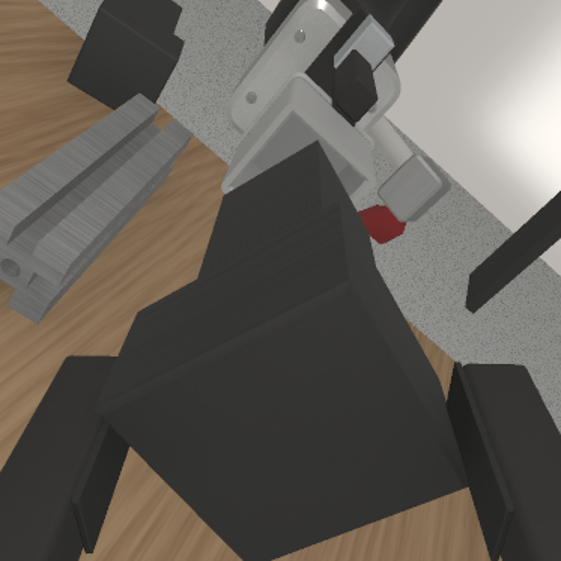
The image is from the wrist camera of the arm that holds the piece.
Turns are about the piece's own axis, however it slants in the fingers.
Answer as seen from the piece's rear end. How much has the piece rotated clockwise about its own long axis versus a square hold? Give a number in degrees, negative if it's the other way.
-31
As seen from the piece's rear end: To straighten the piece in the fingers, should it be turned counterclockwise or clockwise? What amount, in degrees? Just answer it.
clockwise, 31°
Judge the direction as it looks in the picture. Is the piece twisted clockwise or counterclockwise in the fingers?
counterclockwise
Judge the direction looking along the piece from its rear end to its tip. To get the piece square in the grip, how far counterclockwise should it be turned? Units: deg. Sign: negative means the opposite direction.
-31
